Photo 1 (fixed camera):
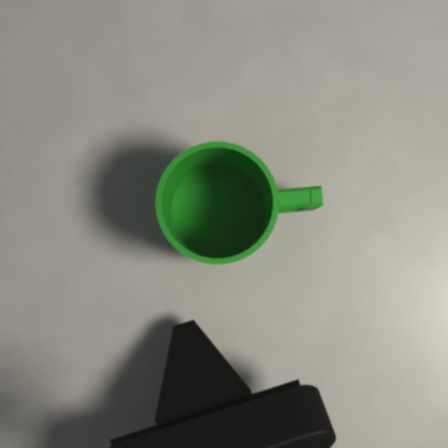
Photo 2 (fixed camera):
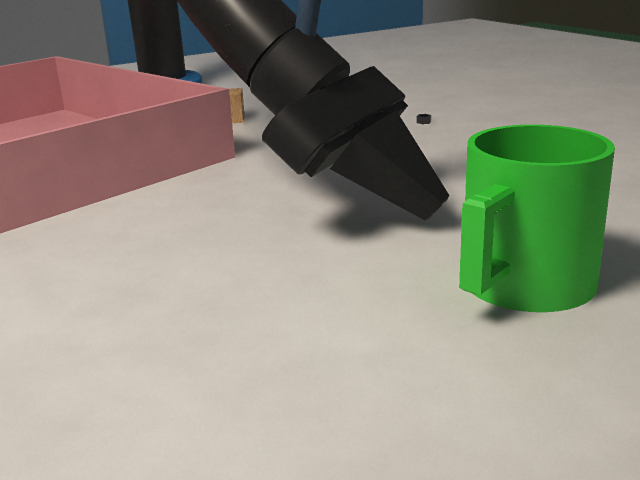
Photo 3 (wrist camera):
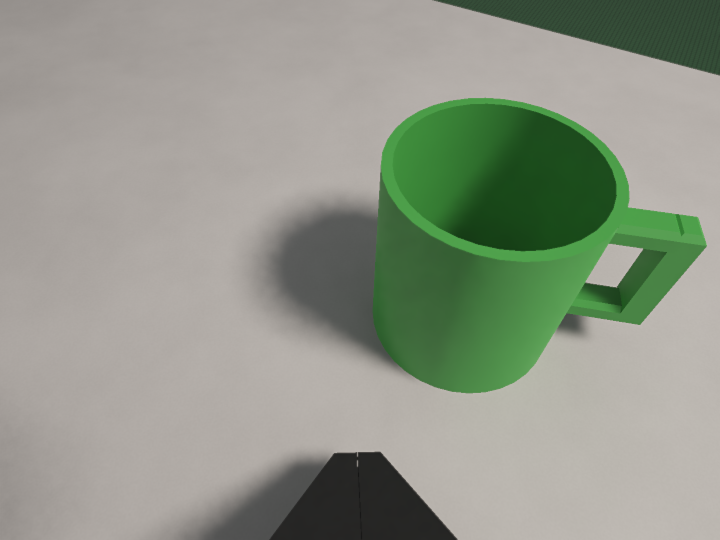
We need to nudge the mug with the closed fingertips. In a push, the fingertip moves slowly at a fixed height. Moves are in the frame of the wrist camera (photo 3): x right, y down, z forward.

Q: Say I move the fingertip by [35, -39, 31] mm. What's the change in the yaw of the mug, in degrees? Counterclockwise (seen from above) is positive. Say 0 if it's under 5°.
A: 0

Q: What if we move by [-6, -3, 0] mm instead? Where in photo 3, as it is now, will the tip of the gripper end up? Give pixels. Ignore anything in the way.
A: [338, 465]
